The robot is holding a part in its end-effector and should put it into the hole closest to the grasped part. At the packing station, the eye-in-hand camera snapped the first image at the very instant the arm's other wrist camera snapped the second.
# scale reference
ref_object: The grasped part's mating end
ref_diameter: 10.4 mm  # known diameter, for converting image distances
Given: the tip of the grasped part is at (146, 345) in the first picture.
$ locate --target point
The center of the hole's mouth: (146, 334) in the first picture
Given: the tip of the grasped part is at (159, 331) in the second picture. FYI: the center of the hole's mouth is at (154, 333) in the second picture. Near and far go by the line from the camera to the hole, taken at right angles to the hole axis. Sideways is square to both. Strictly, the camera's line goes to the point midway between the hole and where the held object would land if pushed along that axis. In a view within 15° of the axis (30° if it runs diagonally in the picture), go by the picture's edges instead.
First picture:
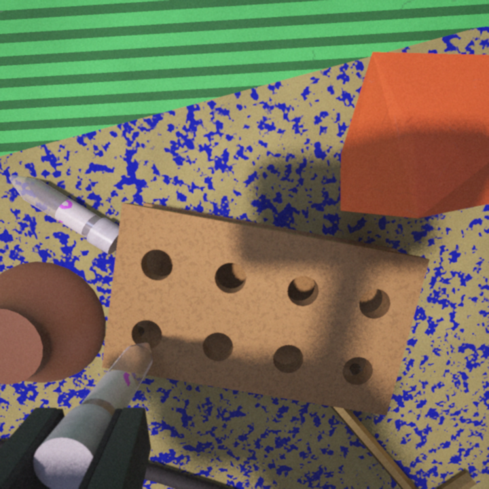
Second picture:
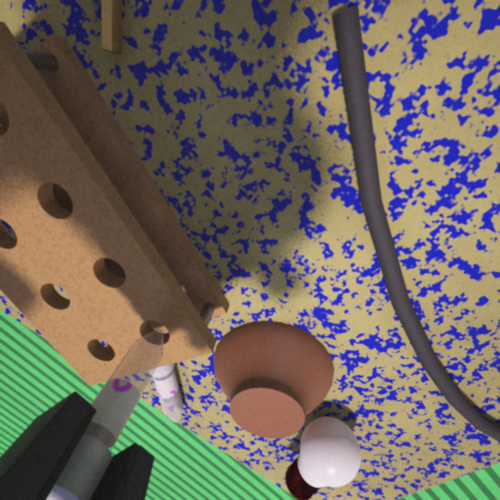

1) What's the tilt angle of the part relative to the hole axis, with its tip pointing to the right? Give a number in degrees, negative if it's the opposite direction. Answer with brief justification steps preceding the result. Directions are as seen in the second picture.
Tip at (159, 331)
50 mm back along its center line: (57, 496)
If it were straight, that would be at (57, 496)
The difference has a component of 0.0 px to the right
At about 4.91 px/mm, that's 0.0 / 4.91 = 0.0 mm
Its rear end leans asin(0.0 / 50) = 0° that way
=> 0
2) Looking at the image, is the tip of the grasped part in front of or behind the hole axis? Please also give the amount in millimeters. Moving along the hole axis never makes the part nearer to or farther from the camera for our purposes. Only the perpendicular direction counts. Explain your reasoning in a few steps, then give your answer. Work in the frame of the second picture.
The second picture: tip at (159, 331), hole at (154, 333)
The first picture: tip at (146, 345), hole at (146, 334)
Let g be the gap along the axis, d the offset away from the second picture's camera, and s the offset to the right in the second picture
s ≈ 1.3 mm
In the second picture it looks -1.3 mm out along the axis: 0.76 g + 0.65 d = -1.3
In the first picture it looks 3.2 mm out along the axis: 0.5 g - 0.46 d + 0.73 s = 3.2
Solving: g = 1.3 mm, d = -3.5 mm
=> 3.5 mm in front
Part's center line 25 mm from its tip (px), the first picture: (117, 387)
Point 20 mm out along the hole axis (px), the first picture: (125, 363)
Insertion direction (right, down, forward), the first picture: [0.00, -0.14, 0.99]
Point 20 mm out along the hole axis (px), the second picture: (125, 378)
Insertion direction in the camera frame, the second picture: [0.16, -0.44, 0.88]
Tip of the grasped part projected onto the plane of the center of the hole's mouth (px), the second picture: (161, 329)
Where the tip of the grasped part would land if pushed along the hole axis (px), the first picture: (147, 344)
